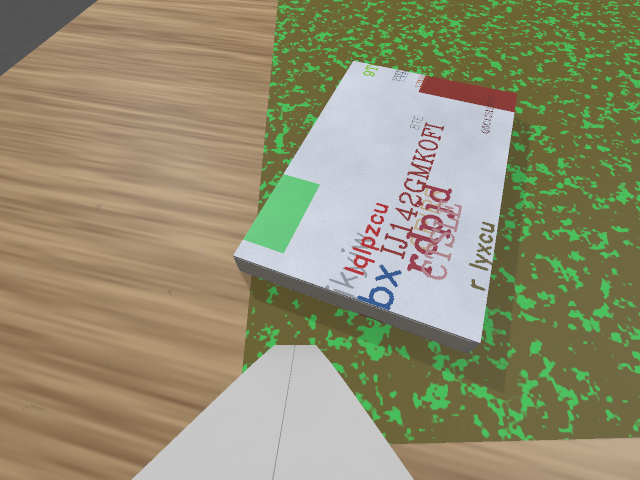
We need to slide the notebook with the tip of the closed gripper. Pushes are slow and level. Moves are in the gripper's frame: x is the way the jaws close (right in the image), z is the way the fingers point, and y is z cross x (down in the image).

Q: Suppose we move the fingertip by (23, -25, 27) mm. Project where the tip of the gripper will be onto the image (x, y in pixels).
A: (358, 253)

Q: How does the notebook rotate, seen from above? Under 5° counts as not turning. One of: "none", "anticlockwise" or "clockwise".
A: none

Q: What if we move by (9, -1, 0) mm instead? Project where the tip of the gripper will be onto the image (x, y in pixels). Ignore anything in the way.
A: (323, 349)

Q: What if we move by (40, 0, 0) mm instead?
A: (419, 351)
